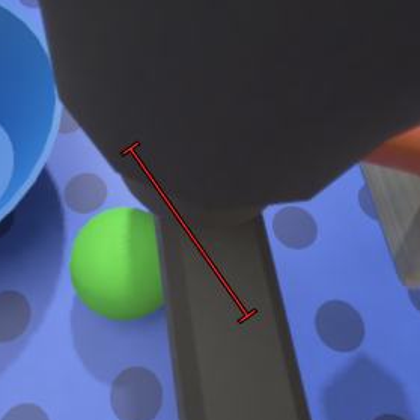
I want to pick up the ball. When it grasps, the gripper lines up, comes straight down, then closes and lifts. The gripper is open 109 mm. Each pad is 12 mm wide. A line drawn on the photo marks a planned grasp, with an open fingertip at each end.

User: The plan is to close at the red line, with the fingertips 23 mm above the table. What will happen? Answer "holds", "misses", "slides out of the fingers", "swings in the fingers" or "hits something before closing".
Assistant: misses
